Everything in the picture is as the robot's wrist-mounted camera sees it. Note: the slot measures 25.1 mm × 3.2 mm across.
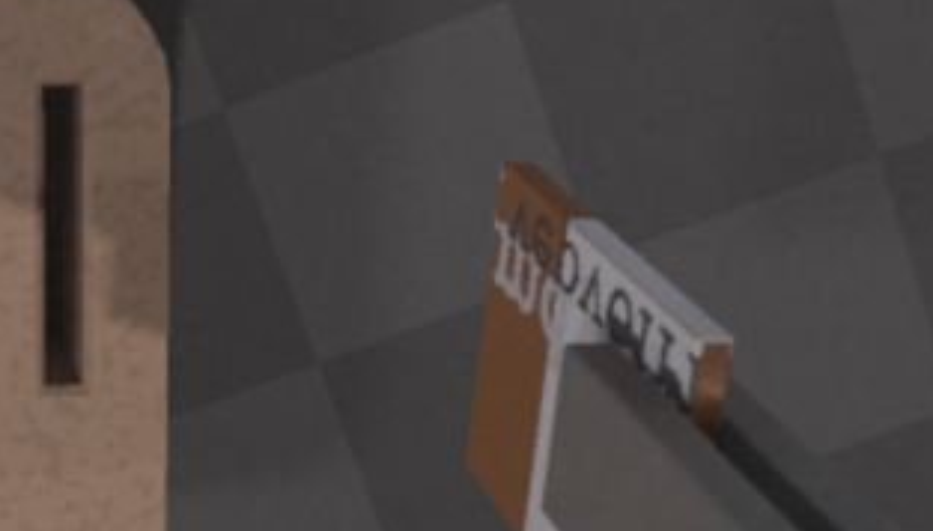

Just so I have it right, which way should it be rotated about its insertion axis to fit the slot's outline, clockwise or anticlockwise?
Anticlockwise

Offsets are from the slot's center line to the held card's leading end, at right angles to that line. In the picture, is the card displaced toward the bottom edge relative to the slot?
Yes

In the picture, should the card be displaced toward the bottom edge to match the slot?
No

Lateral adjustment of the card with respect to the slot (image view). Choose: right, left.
Left

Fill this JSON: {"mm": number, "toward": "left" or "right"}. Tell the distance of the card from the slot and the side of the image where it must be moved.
{"mm": 31.2, "toward": "left"}
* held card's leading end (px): x=497, y=314
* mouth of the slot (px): x=64, y=240
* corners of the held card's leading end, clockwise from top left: x=502, y=160, x=531, y=161, x=492, y=462, x=464, y=461
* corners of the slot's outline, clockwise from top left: x=43, y=87, x=84, y=86, x=84, y=388, x=44, y=389
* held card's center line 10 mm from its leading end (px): x=547, y=371
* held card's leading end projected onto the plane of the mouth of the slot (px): x=461, y=274
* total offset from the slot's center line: 31.3 mm
